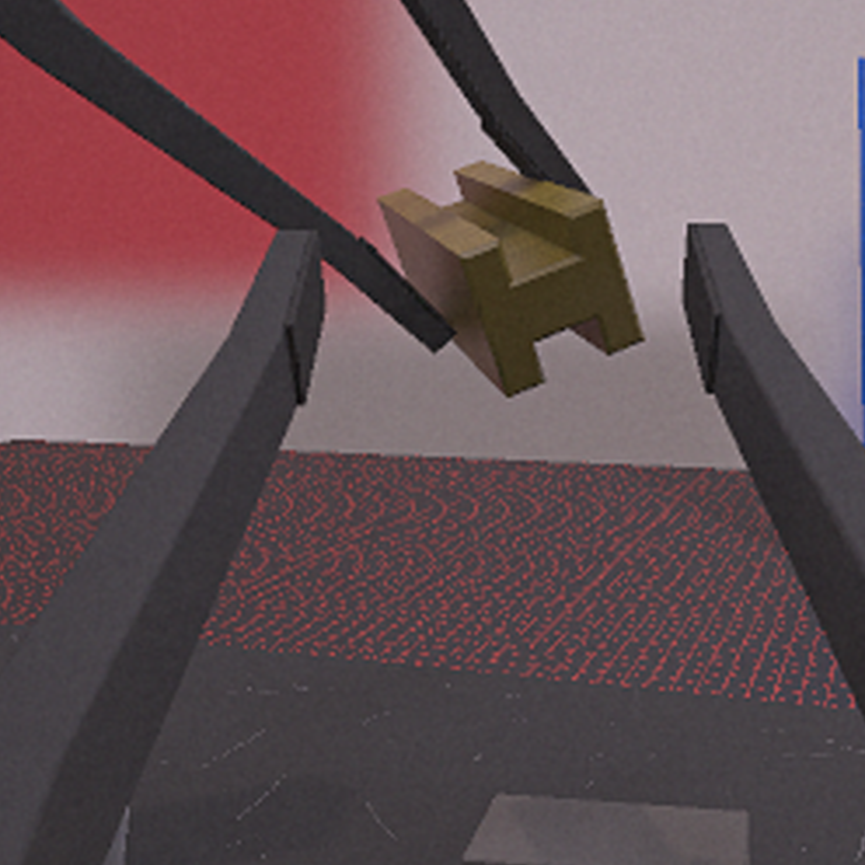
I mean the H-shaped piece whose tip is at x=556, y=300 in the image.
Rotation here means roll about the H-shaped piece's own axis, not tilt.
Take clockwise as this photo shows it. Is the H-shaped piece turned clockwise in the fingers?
Yes
